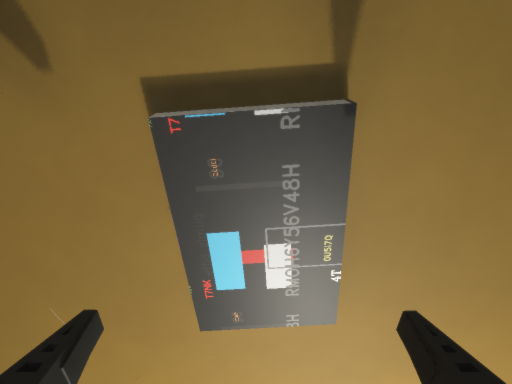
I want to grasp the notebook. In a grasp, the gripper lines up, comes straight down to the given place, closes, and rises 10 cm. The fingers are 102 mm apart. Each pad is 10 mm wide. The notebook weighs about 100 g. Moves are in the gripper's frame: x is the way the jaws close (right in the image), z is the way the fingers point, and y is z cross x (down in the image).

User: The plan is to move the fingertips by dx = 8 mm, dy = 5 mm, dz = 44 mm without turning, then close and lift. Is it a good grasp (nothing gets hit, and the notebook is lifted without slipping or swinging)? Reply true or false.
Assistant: false

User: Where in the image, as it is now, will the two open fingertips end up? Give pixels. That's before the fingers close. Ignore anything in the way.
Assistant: (163, 248) and (369, 249)

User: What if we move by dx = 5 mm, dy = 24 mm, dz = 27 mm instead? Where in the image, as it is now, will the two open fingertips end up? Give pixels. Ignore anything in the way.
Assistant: (152, 304) and (369, 305)

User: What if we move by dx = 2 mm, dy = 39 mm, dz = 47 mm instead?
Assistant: (163, 293) and (344, 294)
